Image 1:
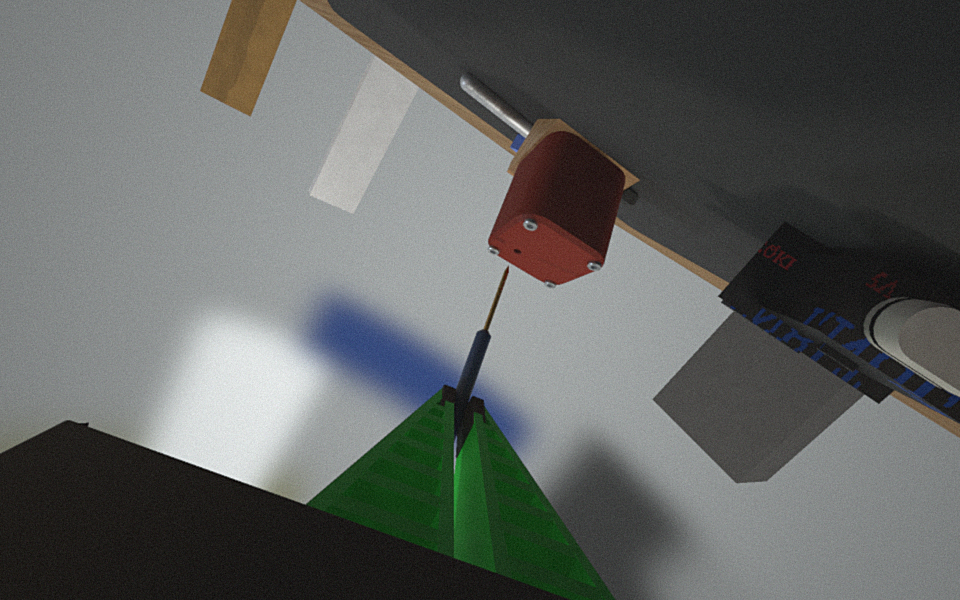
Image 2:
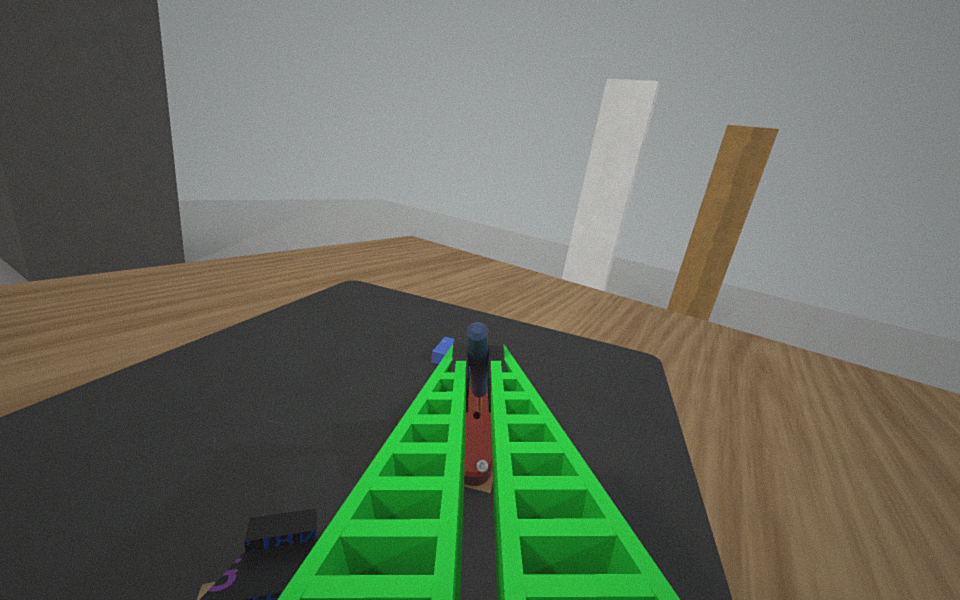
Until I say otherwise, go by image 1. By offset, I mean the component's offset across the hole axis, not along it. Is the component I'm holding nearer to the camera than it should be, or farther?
It's nearer than it should be.

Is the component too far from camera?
No

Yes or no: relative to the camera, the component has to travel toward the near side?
No

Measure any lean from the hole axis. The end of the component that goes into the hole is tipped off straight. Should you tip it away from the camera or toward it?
away

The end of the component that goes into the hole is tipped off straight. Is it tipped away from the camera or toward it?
toward

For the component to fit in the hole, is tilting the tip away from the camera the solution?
Yes

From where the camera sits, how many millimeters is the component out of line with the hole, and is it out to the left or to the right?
1.5 mm, to the left

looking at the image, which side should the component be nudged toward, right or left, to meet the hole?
right
